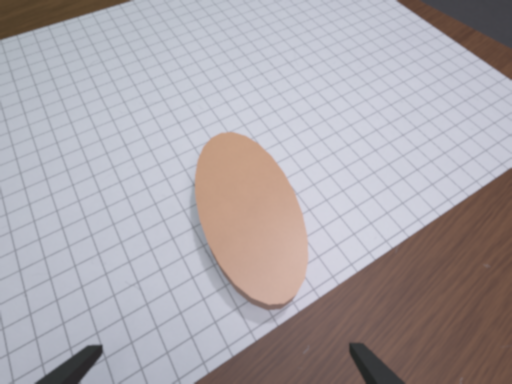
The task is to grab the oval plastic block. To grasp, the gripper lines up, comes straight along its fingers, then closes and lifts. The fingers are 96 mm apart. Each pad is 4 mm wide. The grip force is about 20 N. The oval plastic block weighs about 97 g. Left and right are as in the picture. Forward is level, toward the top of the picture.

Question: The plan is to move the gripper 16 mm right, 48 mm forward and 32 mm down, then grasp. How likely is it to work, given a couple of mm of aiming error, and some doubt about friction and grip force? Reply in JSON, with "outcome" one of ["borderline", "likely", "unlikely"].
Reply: {"outcome": "likely"}

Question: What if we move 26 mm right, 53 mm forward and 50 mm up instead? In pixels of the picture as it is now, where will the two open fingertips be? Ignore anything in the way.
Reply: (157, 164) and (444, 164)

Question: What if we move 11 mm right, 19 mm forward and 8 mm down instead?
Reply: (145, 300) and (361, 299)

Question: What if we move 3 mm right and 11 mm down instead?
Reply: (120, 349) and (347, 348)

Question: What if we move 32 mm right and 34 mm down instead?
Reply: (197, 351) and (393, 350)

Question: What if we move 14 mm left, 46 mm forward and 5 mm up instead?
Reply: (91, 232) and (304, 231)

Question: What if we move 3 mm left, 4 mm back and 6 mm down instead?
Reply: (100, 359) and (338, 357)

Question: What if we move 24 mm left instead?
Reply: (40, 348) and (287, 346)
